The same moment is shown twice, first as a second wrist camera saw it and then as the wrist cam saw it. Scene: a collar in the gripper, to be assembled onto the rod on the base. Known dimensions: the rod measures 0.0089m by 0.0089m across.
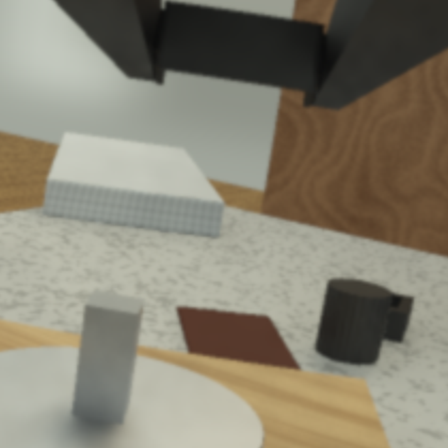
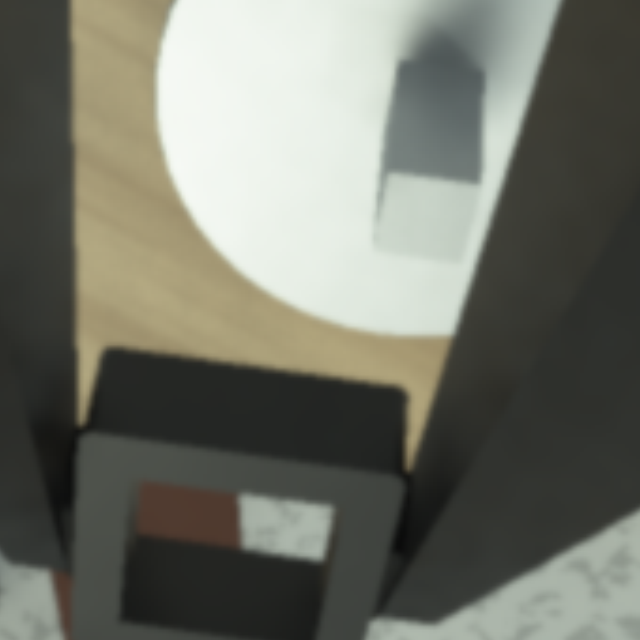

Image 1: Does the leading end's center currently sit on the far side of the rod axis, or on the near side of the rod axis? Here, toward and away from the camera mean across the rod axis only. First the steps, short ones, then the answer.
Image 1: leading end at [235, 79], rod at [115, 301]
Image 2: leading end at [239, 477], rod at [425, 219]
Let g be the gap along the axis, d the offset away from image 1's camera, and s the offset to the right in image 1
s ≈ 13.9 mm
In image 1 it looks 37.3 mm out along the axis: 0.95 g + 0.3 d - 0.02 s = 37.3
In image 2 it looks 20.3 mm out along the axis: 0.56 g + 0.82 d - 0.07 s = 20.3
Solving: g = 40.0 mm, d = -1.4 mm
Answer: near side
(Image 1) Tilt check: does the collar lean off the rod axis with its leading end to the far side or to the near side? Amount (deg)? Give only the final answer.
0 degrees
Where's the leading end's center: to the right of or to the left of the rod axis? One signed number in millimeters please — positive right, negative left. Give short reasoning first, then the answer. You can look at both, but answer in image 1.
Leading end at [235, 79], rod at [115, 301]
Gap along the axis ≈ 39.7 mm
Pushed straight on, it lands at [197, 316]
Its miss has a component of 83.2 px right
Scale that way ≈ 5.98 px/mm
Offset = 83.2 / 5.98 = 13.9 mm
Answer: 13.9
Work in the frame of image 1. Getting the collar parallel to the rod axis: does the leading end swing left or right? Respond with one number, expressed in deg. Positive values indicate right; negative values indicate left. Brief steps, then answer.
Leading end at [235, 79]
10 mm back along its center line: [244, 17]
If it were straight, that would be at [244, 17]
The difference has a component of 0.3 px left
At about 6.27 px/mm, that's 0.3 / 6.27 = 0.0 mm
Its tail end leans asin(0.0 / 10) = 0° that way
Answer: 0
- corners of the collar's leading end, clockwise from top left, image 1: [153, 69], [168, 67], [303, 88], [315, 93]
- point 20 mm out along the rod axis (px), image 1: [131, 185]
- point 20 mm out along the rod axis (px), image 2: [418, 351]
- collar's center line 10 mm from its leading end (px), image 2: [226, 565]
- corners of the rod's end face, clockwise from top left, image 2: [388, 172], [482, 185], [462, 264], [371, 251]
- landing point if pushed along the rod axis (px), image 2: [282, 195]
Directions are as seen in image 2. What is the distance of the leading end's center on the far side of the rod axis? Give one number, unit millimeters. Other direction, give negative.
-1.4
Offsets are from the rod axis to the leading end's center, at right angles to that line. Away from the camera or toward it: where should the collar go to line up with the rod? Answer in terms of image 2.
Away from it
